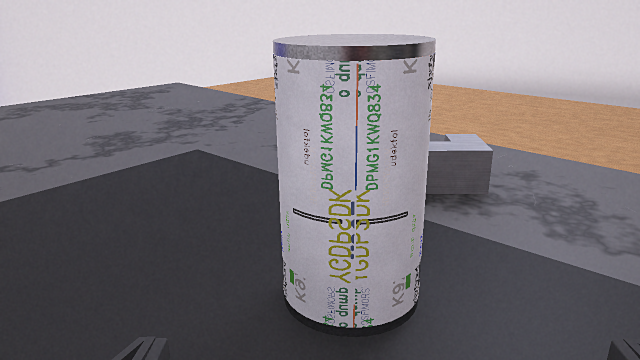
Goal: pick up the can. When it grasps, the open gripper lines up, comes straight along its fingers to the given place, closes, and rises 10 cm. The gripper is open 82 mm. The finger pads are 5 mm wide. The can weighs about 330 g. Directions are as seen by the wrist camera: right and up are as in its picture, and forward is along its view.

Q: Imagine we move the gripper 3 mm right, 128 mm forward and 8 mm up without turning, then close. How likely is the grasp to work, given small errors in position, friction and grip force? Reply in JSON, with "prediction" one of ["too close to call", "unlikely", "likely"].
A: {"prediction": "likely"}

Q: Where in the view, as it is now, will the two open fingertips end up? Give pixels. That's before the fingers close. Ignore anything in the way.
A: (263, 232) and (444, 232)

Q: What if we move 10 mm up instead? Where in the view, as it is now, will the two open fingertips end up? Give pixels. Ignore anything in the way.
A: (169, 292) and (607, 293)

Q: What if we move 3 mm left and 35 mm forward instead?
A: (198, 301) and (514, 301)

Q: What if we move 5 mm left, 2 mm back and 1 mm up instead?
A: (140, 342) and (586, 344)

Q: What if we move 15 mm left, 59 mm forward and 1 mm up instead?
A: (179, 279) and (443, 280)

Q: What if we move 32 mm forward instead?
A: (210, 305) and (533, 306)
